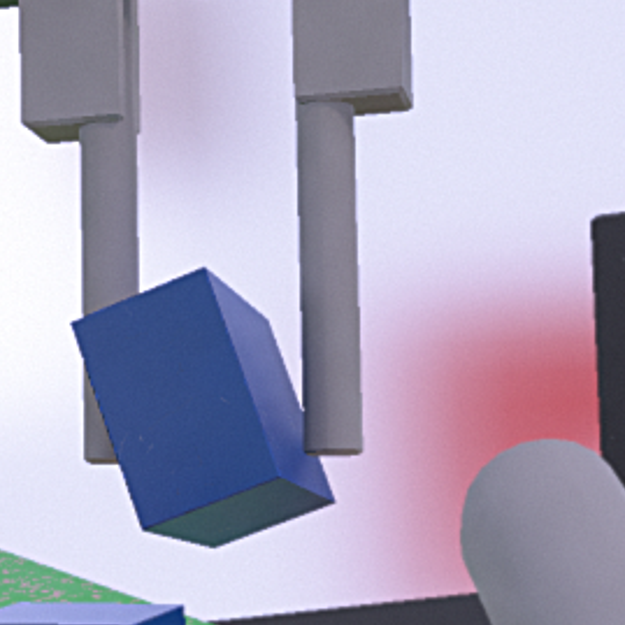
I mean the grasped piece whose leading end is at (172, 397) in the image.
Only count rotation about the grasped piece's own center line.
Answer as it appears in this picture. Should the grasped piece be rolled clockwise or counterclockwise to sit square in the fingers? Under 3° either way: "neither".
clockwise
